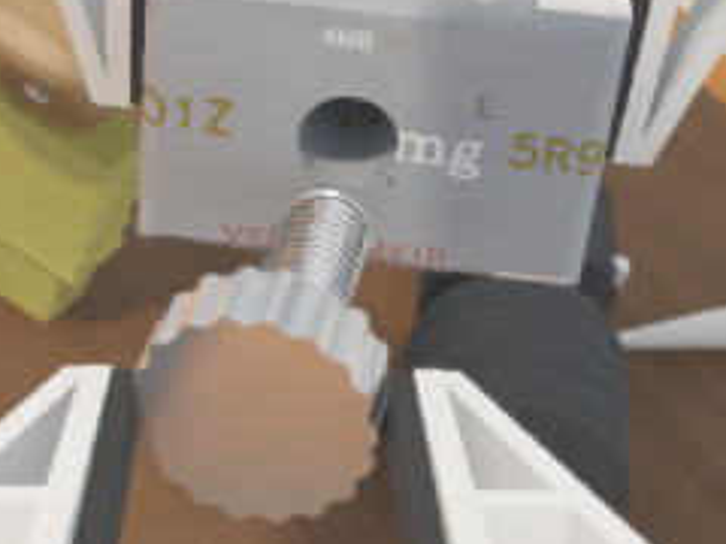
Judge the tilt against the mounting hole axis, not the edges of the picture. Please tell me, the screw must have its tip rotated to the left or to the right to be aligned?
To the left.
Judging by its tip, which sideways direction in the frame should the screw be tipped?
Left
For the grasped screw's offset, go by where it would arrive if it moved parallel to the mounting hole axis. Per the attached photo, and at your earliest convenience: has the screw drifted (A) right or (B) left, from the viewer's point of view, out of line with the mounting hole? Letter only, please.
B
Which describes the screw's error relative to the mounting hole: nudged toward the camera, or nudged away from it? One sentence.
It's nudged away from the camera.
